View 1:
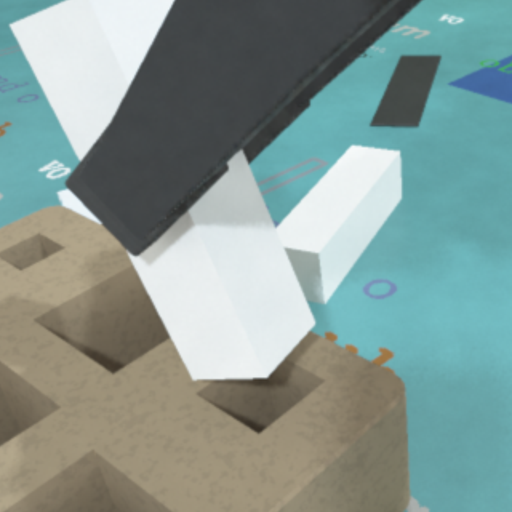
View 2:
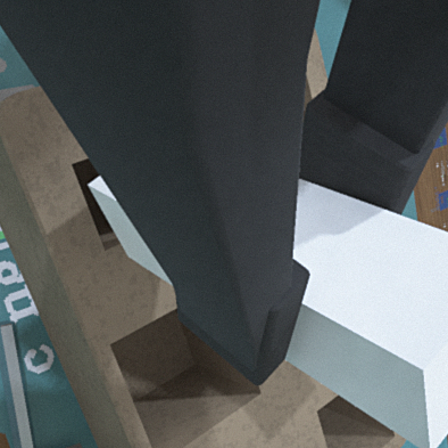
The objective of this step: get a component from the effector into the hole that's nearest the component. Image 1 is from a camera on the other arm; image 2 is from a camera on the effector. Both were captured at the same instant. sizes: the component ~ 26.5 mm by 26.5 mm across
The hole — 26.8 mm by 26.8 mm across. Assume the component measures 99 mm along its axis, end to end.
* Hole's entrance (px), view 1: [260, 387]
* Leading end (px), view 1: [255, 351]
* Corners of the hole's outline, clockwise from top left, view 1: [195, 393], [262, 346], [325, 380], [258, 434]
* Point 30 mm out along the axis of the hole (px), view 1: [245, 304]
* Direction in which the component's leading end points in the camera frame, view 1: [0.32, 0.85, 0.41]
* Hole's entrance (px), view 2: [127, 192]
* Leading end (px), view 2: [145, 194]
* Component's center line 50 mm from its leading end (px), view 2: [269, 258]
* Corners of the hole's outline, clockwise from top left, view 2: [71, 164], [150, 136], [177, 217], [104, 250]
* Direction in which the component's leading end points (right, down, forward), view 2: [-0.65, -0.38, 0.66]
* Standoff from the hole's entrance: 12.8 mm
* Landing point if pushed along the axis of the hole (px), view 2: [126, 195]
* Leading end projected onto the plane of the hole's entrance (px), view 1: [261, 384]

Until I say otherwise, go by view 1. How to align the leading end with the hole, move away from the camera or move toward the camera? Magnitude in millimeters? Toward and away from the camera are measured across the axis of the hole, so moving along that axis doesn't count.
Toward, 1.0 mm

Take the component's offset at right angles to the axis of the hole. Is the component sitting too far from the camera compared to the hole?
Yes

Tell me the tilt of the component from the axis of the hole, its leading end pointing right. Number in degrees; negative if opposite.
13

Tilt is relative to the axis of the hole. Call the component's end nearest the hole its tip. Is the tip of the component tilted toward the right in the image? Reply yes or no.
yes

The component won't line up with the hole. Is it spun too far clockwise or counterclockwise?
It's spun 15° too far counterclockwise.

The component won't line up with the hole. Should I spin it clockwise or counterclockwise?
Spin it 15° clockwise.

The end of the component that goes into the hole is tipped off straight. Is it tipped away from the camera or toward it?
toward

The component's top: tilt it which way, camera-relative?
Toward the camera.

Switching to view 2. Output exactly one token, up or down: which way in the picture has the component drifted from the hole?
down
